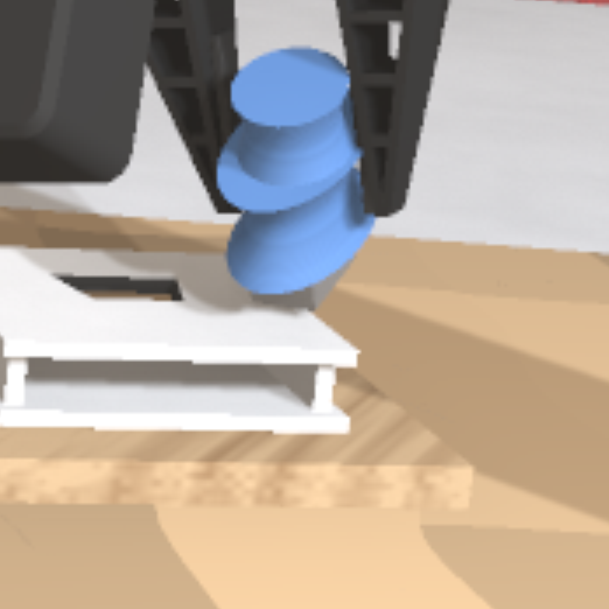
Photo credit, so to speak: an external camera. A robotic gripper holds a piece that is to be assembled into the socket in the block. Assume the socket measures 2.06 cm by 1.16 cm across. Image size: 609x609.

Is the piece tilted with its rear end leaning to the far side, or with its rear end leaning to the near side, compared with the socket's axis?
Near side
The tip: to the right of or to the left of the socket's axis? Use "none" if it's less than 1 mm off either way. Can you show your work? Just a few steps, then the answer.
Tip at (307,277), socket at (125,288)
Gap along the axis ≈ 5.6 mm
Pushed straight in, it lands at (303,309)
Its miss has a component of 179.3 px right
Scale that way ≈ 5.94 px/mm
Offset = 179.3 / 5.94 = 30.2 mm
Final answer: Right
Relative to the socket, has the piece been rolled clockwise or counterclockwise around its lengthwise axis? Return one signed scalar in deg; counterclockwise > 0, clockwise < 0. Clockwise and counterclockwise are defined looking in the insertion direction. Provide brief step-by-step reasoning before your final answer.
Across its tip, its midline runs from (281,269) to (333,286)
Matched to the socket, that would run from (296,259) to (318,296)
So it's rolled about 41° counterclockwise
Final answer: 41
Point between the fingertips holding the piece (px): (309,210)
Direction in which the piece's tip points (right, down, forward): [0.18, 0.79, 0.58]
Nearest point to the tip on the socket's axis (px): (129,256)
